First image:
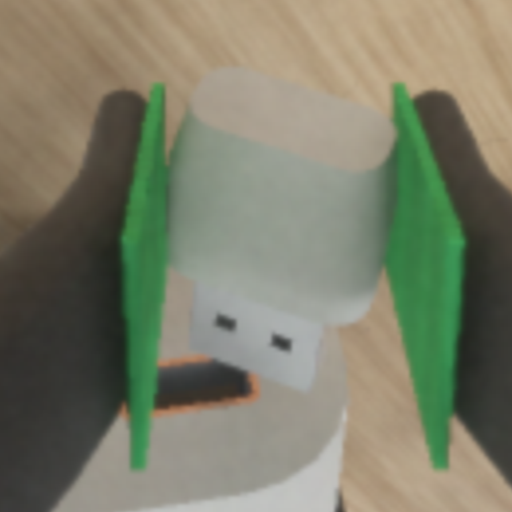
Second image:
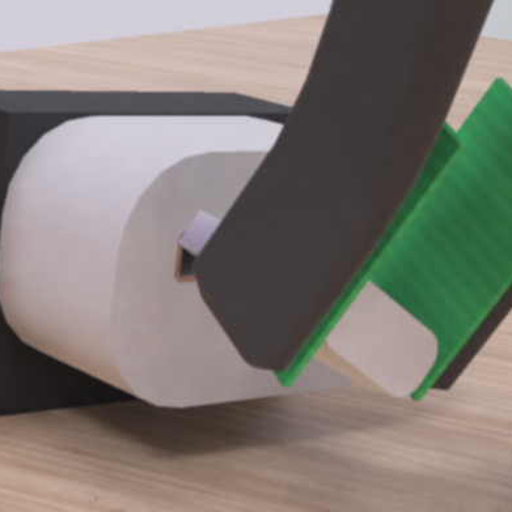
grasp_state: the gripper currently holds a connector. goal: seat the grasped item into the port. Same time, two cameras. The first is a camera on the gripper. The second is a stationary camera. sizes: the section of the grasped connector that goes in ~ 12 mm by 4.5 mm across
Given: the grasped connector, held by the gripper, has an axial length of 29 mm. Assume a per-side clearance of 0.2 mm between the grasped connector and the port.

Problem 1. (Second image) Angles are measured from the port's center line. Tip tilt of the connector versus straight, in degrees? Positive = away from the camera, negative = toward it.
+4°
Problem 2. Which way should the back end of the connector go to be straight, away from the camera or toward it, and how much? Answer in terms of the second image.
Away from the camera, 4 degrees.
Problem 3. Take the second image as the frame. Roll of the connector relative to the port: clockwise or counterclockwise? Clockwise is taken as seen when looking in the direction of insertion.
clockwise
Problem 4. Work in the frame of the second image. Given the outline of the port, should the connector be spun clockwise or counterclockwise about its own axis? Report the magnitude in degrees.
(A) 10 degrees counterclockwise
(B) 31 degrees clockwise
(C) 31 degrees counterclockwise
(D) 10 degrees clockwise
C
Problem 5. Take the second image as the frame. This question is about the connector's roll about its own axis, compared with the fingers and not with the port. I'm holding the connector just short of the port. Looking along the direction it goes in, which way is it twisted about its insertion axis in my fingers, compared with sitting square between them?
Clockwise
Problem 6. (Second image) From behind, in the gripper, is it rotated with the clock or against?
with
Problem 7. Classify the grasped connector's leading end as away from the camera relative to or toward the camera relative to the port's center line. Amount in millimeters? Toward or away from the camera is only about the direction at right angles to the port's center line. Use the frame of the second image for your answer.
7 mm toward
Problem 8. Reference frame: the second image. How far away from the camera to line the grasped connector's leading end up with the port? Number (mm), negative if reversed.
7
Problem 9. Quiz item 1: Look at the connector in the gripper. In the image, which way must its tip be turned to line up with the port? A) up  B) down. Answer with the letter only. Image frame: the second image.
B
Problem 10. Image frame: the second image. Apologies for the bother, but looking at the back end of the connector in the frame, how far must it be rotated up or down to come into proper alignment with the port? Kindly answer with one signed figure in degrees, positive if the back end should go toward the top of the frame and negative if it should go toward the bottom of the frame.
+6°
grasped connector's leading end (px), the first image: (256, 355)
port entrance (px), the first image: (187, 384)
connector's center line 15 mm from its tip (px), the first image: (273, 243)
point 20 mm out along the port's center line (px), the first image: (180, 258)
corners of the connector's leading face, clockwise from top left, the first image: (205, 316), (325, 359), (309, 395), (186, 350)
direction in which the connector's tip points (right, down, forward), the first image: [-0.09, 0.71, 0.70]
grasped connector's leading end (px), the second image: (220, 251)
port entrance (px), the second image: (220, 254)
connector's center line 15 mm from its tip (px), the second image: (299, 294)
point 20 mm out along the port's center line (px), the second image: (338, 296)
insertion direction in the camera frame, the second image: [-0.62, -0.18, 0.77]
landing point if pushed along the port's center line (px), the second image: (182, 237)
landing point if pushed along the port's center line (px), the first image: (255, 395)
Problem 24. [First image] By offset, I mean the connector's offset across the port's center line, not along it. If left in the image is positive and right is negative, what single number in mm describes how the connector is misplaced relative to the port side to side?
-7 mm
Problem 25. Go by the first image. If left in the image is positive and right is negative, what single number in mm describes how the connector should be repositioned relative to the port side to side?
+7 mm
